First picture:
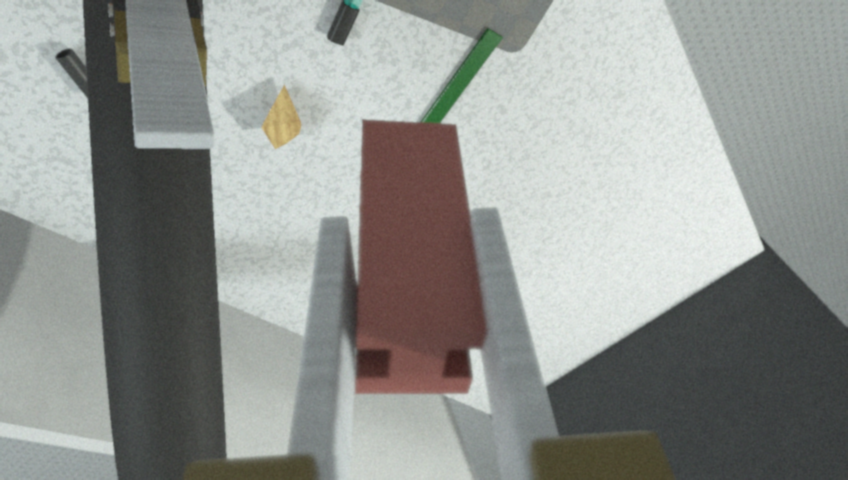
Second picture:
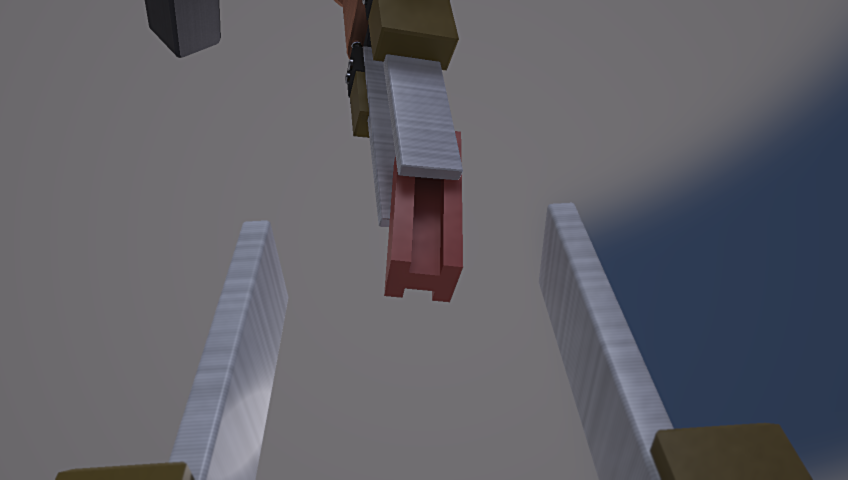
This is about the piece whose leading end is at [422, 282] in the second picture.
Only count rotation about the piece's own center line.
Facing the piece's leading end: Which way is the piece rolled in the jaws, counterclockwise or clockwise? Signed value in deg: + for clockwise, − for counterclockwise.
-7

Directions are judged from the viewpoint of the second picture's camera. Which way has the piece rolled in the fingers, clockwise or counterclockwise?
Counterclockwise

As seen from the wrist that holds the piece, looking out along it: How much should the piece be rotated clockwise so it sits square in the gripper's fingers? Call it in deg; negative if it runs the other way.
-7
